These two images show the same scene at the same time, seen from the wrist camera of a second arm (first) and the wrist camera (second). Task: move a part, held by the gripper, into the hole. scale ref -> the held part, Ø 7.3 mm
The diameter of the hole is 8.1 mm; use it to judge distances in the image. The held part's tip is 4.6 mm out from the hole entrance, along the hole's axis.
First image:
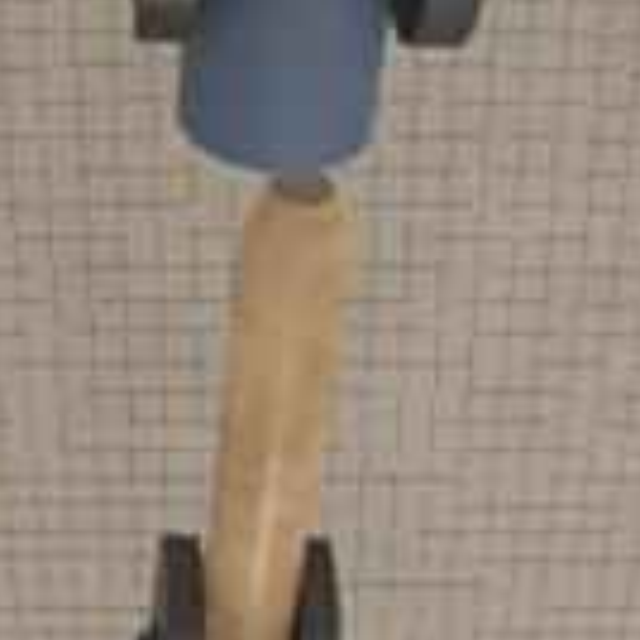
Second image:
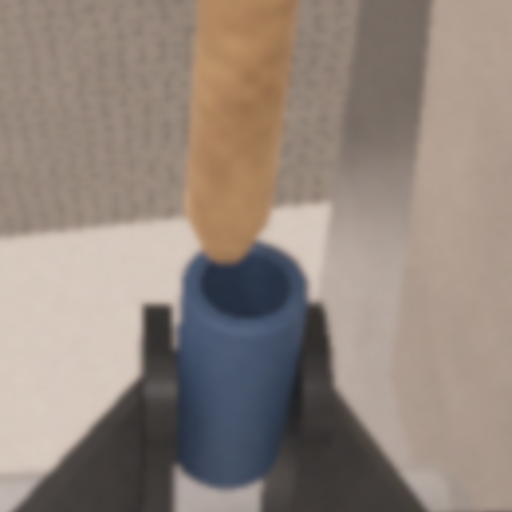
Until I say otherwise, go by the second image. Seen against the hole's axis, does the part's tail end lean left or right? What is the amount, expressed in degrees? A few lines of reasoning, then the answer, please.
Tip at (224, 244)
20 mm back along its center line: (242, 64)
If it were straight, that would be at (242, 64)
The difference has a component of 0.0 px right
At about 13.25 px/mm, that's 0.0 / 13.25 = 0.0 mm
Its tail end leans asin(0.0 / 20) = 0° that way
=> 0 degrees
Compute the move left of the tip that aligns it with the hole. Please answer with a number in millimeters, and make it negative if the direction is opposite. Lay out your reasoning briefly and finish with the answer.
Tip at (224, 244), hole at (246, 282)
Gap along the axis ≈ 4.6 mm
Pushed straight in, it lands at (220, 280)
Its miss has a component of 25.3 px left
Scale that way ≈ 11.23 px/mm
Offset = 25.3 / 11.23 = 2.3 mm
=> -2.3
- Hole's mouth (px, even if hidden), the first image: (273, 123)
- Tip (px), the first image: (302, 186)
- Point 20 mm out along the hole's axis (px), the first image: (245, 378)
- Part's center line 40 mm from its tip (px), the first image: (244, 614)
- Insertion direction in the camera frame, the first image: [0.02, -0.65, -0.76]
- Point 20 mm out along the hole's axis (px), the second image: (266, 113)
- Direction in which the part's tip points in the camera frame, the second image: [0.01, 0.62, 0.79]
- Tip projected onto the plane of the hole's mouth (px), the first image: (311, 122)
